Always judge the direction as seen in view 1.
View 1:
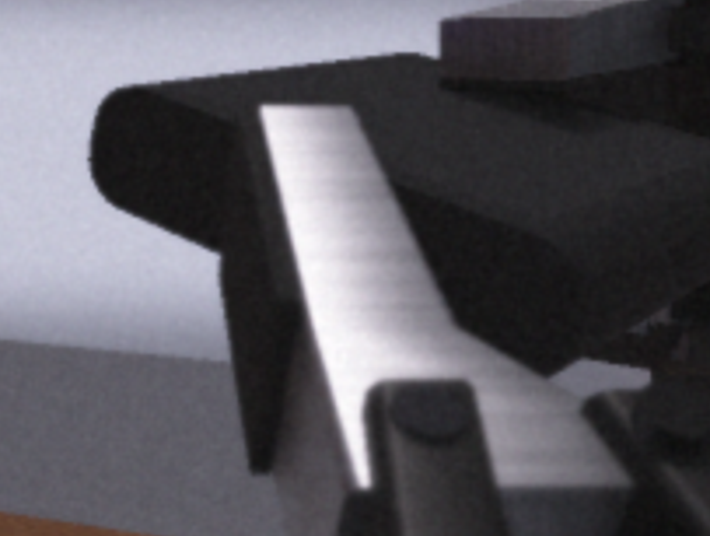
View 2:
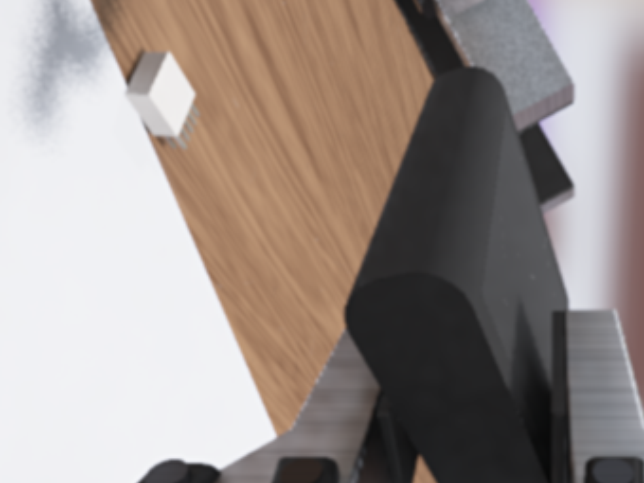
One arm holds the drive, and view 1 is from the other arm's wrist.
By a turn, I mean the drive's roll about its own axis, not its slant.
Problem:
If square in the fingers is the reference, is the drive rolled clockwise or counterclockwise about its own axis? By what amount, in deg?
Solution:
15° clockwise
